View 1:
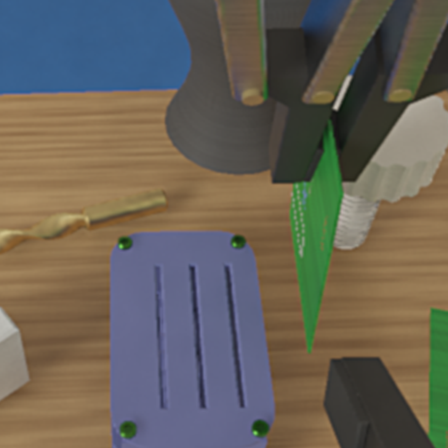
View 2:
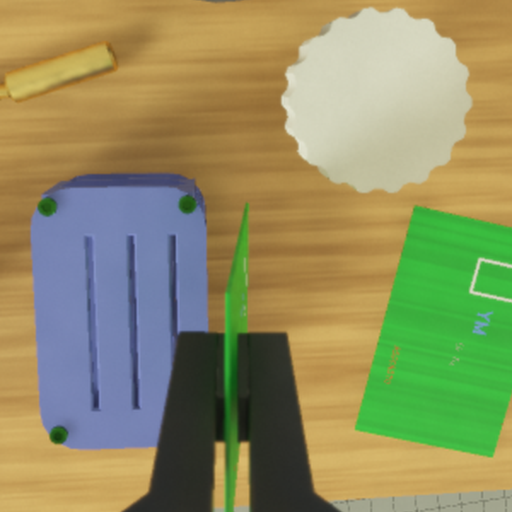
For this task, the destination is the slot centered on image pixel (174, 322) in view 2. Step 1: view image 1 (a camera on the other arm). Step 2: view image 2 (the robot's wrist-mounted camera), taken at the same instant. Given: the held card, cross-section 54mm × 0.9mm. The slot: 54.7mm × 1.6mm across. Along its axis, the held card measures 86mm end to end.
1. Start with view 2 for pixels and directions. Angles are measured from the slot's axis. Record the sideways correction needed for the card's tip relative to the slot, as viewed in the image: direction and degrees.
Left, 5°
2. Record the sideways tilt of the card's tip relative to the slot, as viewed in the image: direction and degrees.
Right, 5°
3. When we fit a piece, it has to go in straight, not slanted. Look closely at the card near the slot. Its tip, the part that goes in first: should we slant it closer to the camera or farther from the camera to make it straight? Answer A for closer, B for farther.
B
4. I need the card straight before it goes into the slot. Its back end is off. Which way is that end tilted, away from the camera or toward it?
Away from the camera.
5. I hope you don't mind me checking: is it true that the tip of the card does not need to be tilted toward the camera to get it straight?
Yes
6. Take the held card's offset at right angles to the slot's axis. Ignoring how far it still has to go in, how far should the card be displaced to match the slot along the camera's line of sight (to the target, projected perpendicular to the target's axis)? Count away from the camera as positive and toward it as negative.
+12 mm
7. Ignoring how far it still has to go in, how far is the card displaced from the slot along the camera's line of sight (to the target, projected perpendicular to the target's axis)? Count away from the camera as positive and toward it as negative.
-12 mm
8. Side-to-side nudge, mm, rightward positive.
-22 mm
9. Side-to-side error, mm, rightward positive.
22 mm
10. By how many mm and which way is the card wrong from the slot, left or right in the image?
22 mm right
